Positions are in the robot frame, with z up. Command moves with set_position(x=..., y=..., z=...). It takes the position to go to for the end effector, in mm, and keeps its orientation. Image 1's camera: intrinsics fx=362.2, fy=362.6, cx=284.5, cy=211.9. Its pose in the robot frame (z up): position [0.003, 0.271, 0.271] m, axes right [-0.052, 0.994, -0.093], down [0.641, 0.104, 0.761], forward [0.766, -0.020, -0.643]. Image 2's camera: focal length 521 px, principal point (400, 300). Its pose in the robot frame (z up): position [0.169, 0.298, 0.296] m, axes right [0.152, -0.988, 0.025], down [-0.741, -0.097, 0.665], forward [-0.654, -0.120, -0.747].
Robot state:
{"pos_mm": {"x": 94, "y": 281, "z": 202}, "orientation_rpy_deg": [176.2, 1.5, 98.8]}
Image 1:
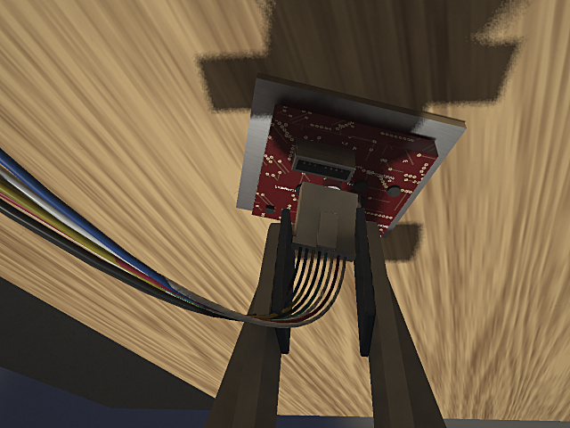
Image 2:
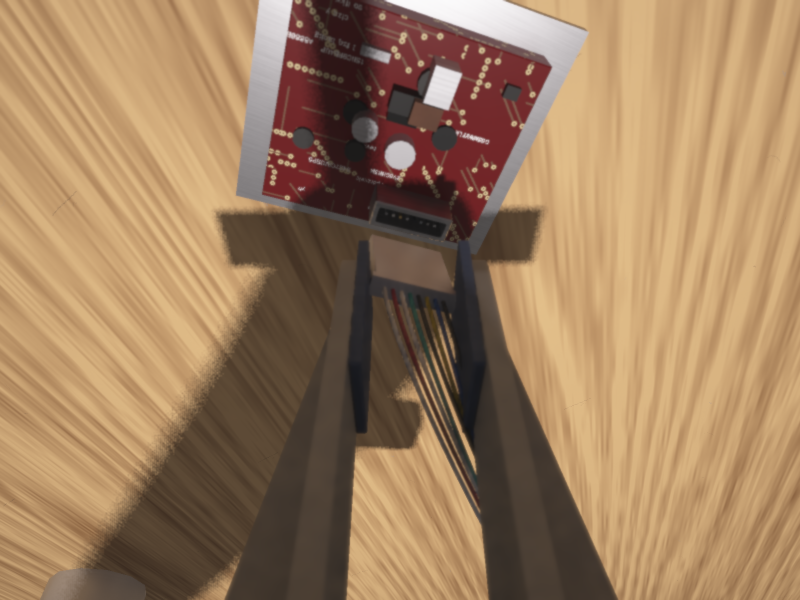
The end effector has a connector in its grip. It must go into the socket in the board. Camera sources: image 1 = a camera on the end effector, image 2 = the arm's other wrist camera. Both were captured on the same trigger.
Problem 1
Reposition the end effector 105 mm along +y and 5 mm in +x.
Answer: set_position(x=99, y=386, z=202)
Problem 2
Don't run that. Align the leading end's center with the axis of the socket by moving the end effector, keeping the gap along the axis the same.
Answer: set_position(x=95, y=279, z=202)
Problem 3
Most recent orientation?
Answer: [176.2, 1.5, 98.8]
